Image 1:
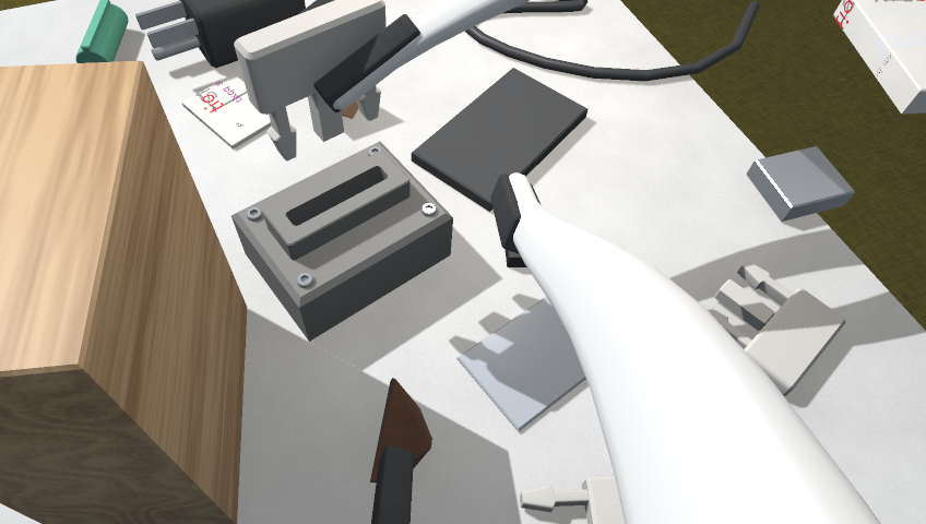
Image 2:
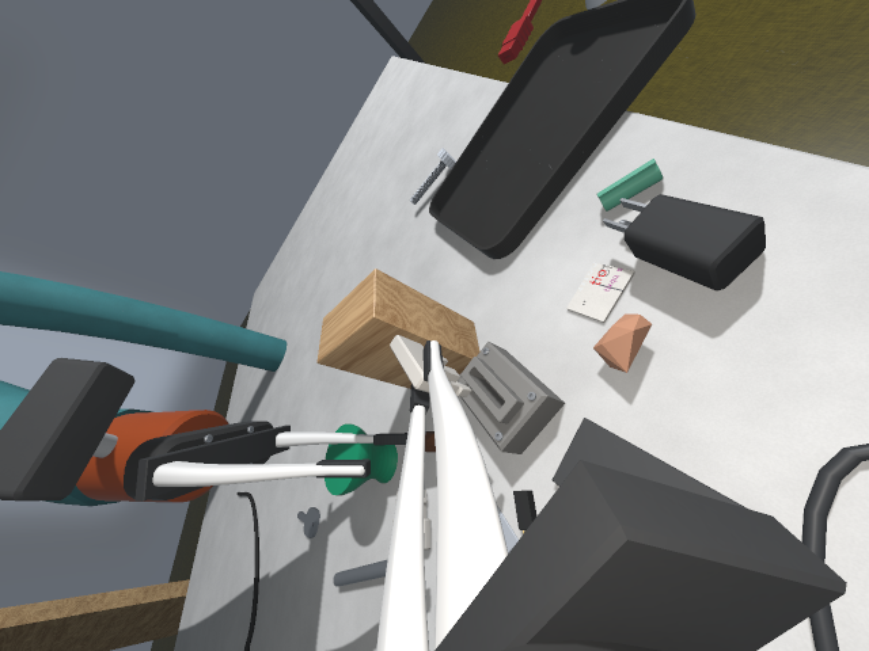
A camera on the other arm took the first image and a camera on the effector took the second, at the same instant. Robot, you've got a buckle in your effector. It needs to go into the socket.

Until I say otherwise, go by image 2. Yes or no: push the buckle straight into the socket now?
Yes. It's lined up and straight, so slide it straight in.
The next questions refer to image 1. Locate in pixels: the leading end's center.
[329, 133]
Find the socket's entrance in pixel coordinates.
[338, 194]
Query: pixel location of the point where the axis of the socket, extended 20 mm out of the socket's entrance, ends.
[330, 147]
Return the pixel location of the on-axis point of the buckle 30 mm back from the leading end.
[314, 37]
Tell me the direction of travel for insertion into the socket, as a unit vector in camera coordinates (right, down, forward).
[-0.06, 0.56, 0.83]
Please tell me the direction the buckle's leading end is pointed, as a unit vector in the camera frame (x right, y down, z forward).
[-0.06, 0.56, 0.83]
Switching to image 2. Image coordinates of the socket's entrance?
[485, 386]
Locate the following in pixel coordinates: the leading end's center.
[455, 376]
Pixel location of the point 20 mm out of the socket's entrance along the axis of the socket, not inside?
[463, 378]
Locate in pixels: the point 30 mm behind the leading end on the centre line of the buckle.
[412, 361]
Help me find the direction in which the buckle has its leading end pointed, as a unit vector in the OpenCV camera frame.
[0.72, 0.33, 0.61]
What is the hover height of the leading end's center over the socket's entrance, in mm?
26.0 mm
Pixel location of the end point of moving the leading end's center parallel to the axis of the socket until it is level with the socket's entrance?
[485, 387]
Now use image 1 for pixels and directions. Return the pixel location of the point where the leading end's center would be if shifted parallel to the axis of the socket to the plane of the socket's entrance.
[338, 196]
